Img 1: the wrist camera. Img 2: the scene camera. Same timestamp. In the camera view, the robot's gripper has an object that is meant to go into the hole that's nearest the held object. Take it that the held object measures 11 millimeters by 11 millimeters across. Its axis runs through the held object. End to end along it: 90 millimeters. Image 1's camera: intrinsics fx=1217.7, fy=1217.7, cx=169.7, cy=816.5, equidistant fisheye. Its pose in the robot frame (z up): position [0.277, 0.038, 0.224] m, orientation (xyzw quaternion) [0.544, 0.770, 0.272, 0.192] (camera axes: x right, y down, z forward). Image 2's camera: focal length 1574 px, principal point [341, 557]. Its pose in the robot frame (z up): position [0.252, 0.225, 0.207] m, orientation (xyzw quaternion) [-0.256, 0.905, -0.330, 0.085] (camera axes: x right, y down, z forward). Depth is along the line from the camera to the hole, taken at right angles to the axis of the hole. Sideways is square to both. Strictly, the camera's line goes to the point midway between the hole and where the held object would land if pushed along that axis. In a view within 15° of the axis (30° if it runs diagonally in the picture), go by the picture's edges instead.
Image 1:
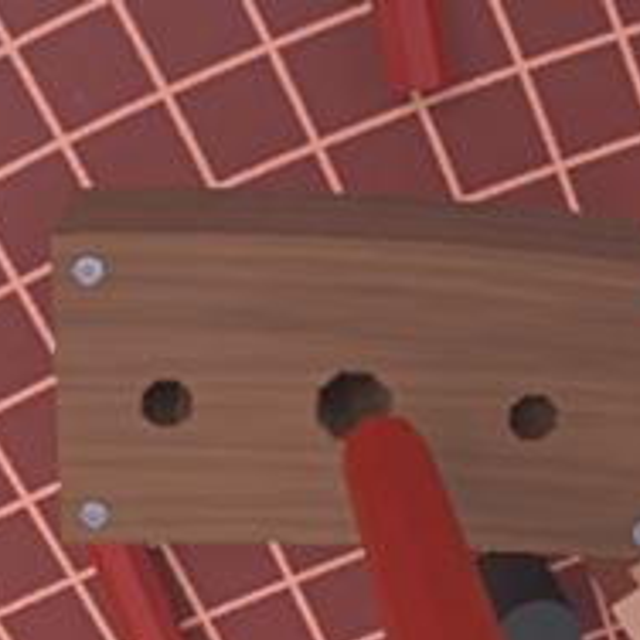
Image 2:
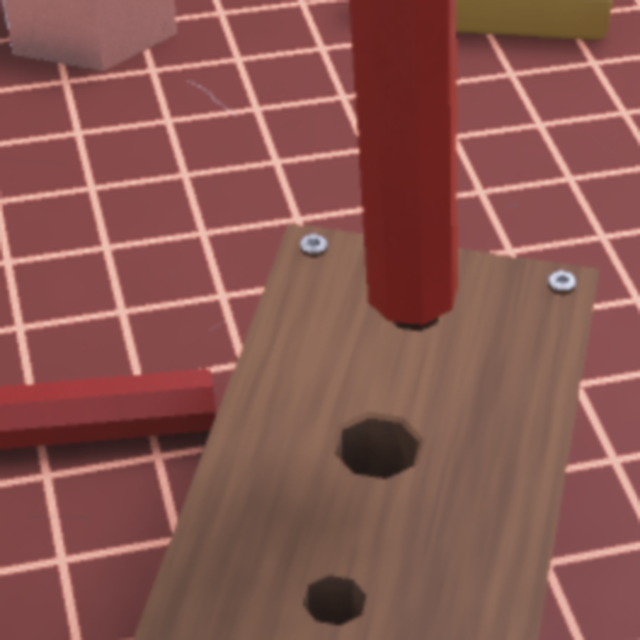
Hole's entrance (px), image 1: [354, 408]
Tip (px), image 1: [383, 454]
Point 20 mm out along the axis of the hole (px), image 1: [372, 455]
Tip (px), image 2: [412, 294]
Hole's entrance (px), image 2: [377, 445]
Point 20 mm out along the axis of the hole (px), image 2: [382, 340]
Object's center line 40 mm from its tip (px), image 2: [403, 12]
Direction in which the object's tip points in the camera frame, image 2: [0.06, 0.65, 0.76]
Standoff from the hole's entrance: 28.6 mm
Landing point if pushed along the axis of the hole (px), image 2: [403, 448]
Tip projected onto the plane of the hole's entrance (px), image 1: [355, 385]

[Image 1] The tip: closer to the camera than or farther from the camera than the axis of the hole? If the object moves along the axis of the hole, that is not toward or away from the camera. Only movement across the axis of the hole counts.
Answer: Closer

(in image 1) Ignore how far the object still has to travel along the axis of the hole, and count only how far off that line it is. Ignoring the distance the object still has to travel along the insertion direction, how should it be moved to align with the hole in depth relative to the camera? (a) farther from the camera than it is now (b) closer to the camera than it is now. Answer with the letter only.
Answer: a

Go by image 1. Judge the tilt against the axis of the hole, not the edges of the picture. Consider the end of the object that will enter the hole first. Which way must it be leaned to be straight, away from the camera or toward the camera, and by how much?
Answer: Away from the camera, 4°

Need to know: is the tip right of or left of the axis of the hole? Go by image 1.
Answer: Right

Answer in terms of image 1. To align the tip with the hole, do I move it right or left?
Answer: Left
